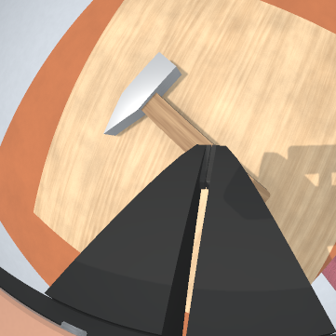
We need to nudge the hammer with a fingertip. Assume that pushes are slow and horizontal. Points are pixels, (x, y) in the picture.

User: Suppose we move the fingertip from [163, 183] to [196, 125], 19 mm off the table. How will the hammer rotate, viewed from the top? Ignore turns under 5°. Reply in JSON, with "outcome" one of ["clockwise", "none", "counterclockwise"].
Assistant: {"outcome": "counterclockwise"}
